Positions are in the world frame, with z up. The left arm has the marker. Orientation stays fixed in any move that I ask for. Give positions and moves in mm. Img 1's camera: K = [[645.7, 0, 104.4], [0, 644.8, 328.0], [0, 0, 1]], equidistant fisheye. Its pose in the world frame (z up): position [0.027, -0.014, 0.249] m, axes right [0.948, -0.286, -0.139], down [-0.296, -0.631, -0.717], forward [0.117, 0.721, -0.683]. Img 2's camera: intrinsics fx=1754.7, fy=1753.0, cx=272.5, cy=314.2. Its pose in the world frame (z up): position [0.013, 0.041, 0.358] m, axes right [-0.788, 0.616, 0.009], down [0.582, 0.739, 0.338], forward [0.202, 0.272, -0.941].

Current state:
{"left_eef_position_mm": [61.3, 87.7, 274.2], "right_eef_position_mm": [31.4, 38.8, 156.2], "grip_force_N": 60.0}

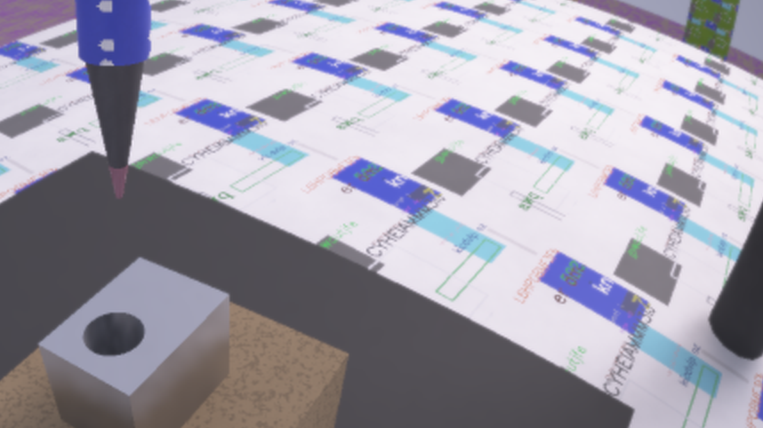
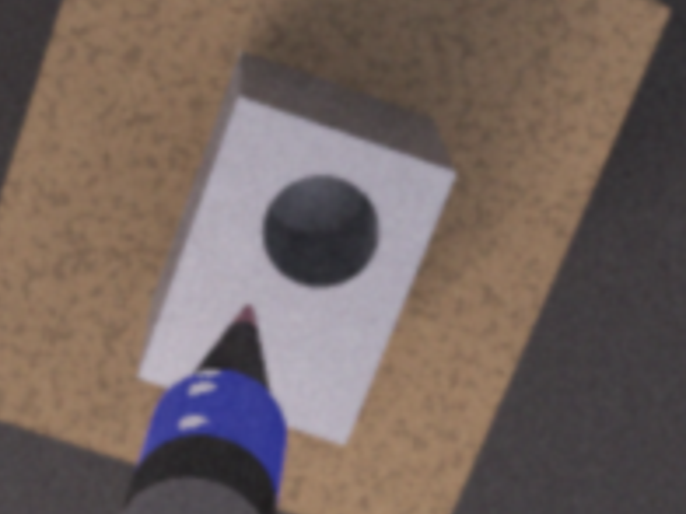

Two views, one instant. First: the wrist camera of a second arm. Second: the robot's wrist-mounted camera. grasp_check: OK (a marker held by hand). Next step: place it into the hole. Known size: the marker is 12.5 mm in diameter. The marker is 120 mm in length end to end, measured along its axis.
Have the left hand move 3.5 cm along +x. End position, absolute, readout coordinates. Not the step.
[96.3, 87.7, 274.2]
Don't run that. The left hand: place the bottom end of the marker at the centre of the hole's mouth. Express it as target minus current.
[-4.2, 9.6, -44.0]
